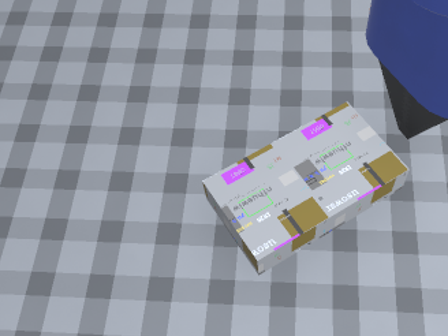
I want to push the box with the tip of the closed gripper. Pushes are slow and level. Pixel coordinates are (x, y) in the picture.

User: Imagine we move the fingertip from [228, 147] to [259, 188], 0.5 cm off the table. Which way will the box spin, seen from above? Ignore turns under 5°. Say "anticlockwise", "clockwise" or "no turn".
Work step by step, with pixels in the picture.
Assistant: In the picture, it goes mostly down.
The center of mass is at [304, 184]. Projected to the push's height, it's at [304, 189].
The push's line passes left of the center of mass.
Pushing down, left of the center of mass, turns it counterclockwise.
Answer: anticlockwise
